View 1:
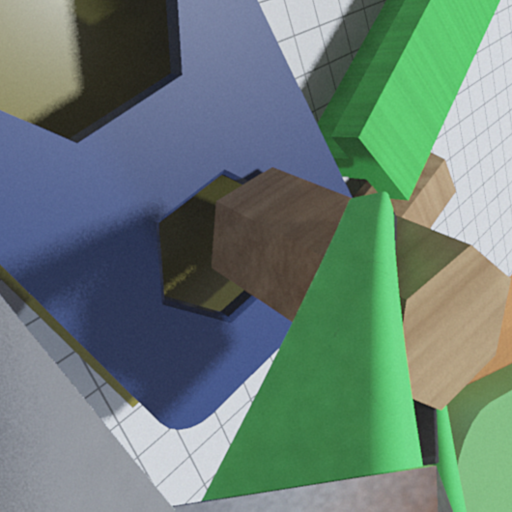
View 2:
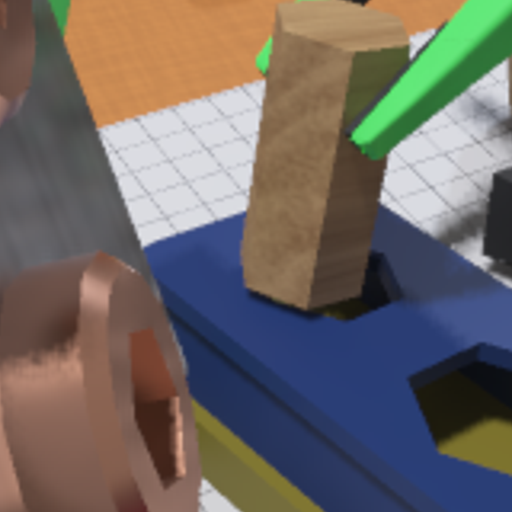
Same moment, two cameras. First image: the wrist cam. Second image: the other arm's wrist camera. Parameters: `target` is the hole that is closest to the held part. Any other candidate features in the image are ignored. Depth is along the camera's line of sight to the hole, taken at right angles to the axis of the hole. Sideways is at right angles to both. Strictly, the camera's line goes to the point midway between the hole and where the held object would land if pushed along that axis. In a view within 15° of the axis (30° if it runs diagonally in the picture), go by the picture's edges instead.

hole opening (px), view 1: (227, 249)
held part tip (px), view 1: (266, 230)
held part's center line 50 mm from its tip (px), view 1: (429, 316)
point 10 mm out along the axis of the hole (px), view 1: (253, 261)
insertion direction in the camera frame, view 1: [-0.71, -0.24, 0.66]
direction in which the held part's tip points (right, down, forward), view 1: [-0.69, -0.28, 0.67]
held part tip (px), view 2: (299, 273)
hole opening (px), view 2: (329, 275)
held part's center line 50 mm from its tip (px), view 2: (338, 52)
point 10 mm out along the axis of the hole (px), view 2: (335, 236)
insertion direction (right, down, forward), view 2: [-0.14, 0.80, 0.59]
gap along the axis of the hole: 2.9 mm
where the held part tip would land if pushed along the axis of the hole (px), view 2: (297, 284)
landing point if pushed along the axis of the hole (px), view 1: (258, 227)

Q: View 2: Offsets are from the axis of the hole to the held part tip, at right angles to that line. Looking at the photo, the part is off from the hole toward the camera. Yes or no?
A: Yes

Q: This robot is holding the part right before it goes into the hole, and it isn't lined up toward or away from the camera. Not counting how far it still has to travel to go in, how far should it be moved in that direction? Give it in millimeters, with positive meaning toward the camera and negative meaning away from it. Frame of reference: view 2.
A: -5.5 mm

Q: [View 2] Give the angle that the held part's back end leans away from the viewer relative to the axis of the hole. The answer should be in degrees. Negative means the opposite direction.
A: +3

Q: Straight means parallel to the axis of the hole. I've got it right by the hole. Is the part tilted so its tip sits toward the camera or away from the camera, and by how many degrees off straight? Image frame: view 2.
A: Tip toward the camera, 3°

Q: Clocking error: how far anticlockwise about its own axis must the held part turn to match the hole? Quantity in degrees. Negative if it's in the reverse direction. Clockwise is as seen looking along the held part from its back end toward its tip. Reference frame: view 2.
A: +6

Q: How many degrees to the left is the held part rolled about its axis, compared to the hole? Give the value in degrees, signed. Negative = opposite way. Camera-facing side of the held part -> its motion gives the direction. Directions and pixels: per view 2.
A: +6

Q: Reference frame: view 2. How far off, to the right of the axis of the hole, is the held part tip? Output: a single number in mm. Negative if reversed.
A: -6.3

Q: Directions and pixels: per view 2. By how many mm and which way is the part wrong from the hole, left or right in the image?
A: 6.3 mm left

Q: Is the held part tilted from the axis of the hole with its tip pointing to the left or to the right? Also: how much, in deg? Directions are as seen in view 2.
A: left, 1°
